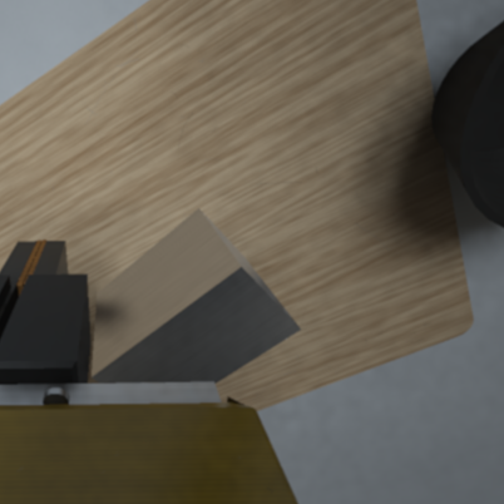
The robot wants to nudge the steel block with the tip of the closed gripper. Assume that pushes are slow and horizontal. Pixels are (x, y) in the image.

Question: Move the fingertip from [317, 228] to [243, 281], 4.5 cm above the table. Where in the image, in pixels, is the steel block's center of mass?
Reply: [178, 307]

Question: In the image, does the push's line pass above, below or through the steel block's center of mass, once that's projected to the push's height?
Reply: Through it

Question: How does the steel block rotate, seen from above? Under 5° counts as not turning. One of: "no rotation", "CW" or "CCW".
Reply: no rotation
